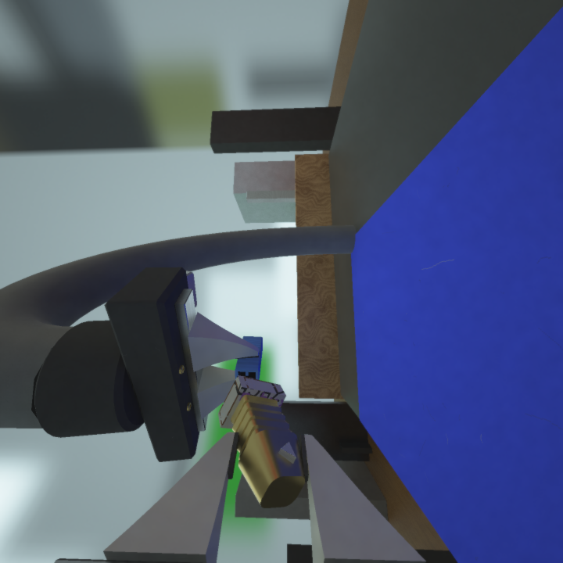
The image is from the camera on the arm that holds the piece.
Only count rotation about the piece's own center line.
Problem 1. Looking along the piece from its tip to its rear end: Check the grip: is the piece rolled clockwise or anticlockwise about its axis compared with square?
anticlockwise
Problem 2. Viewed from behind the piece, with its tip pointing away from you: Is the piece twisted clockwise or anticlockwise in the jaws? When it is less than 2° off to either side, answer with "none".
clockwise
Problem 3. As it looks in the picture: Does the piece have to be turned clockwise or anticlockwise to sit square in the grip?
anticlockwise
